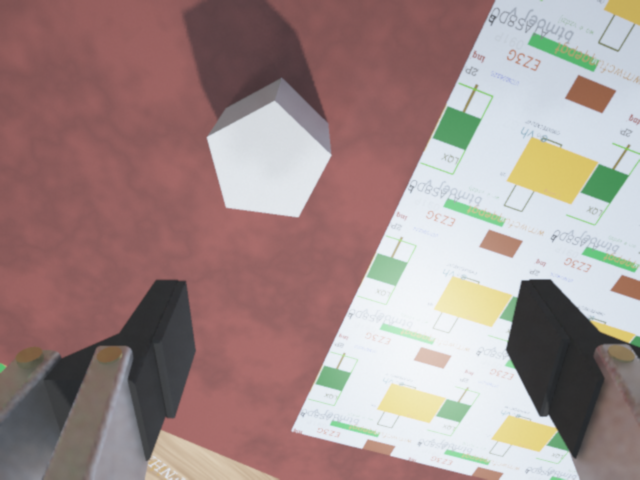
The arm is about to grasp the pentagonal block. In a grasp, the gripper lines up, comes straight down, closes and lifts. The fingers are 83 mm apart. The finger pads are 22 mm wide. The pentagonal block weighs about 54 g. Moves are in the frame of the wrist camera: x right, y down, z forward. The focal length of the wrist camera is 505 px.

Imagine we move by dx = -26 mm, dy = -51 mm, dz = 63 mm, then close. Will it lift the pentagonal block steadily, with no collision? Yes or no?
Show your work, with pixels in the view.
Open fingertips: [166, 159] and [383, 159]
Their height above the table: 37 mm
Way in: clear.
The fingers overlap it by 7 mm from their tips.
Width at the pads: 44 mm
Once gripped, the pads press on it head-on.
Weight: about 54 g
Center of mass: [272, 147], 1 mm horizontally from the middle of where it's gripped
The pads can hold that.
Answer: Yes

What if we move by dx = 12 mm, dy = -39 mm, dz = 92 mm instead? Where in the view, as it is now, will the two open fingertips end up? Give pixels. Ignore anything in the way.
[272, 195] and [460, 195]

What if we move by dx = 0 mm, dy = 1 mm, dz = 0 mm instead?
[191, 322] and [512, 321]

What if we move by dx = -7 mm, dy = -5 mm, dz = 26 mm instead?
[191, 288] and [459, 287]
